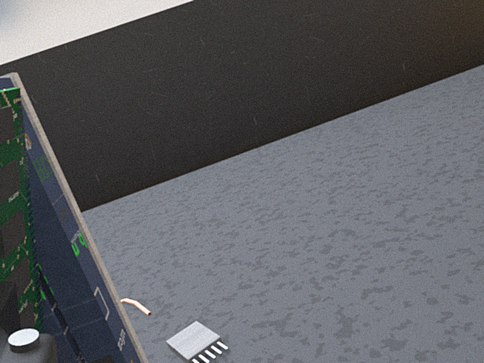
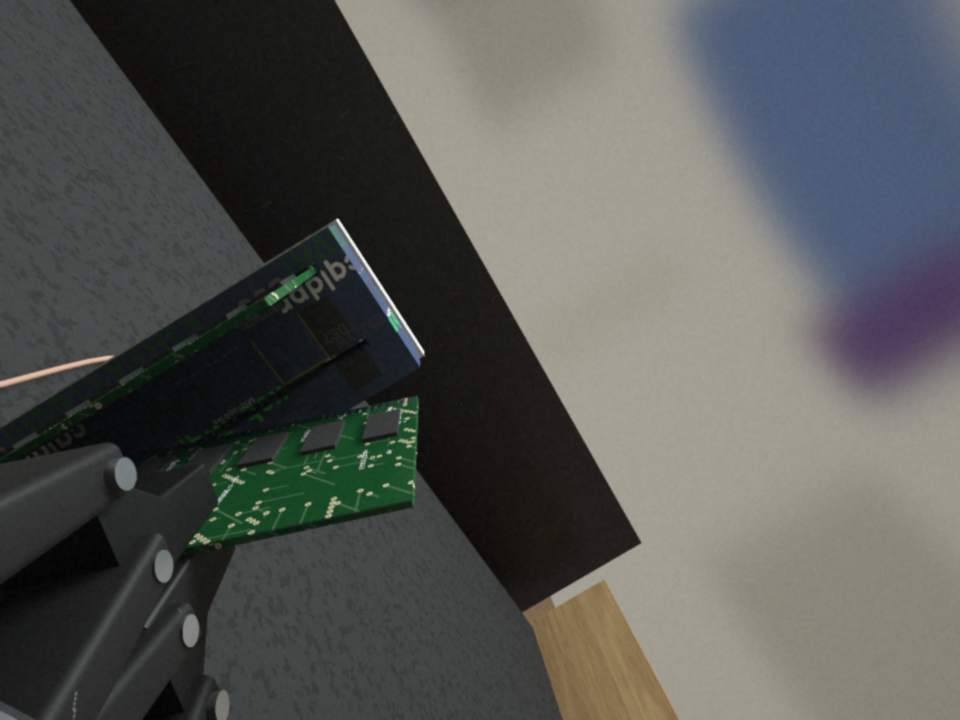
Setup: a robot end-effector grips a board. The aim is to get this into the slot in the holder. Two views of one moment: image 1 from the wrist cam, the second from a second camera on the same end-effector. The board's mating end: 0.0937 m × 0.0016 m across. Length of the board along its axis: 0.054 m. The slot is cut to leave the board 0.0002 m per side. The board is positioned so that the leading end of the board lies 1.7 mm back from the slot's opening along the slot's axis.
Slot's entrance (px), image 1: [33, 266]
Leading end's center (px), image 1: [33, 245]
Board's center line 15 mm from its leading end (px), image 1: [15, 267]
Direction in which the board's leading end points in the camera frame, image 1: [-0.10, -0.27, 0.96]
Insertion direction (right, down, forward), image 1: [-0.11, -0.24, 0.97]
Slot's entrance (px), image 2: [216, 433]
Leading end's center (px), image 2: [244, 434]
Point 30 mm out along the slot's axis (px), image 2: [167, 490]
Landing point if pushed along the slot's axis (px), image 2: [246, 431]
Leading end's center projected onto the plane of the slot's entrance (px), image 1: [35, 243]
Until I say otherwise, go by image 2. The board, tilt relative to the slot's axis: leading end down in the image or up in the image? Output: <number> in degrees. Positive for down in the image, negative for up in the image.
0
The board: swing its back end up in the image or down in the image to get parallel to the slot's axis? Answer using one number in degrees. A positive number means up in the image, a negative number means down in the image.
0
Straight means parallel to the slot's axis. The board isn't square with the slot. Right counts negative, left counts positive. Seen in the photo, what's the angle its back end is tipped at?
2°
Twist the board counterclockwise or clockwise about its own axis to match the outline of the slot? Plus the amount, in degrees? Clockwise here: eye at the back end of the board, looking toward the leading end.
20° counterclockwise
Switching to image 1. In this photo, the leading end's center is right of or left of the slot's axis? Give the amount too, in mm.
1.3 mm right
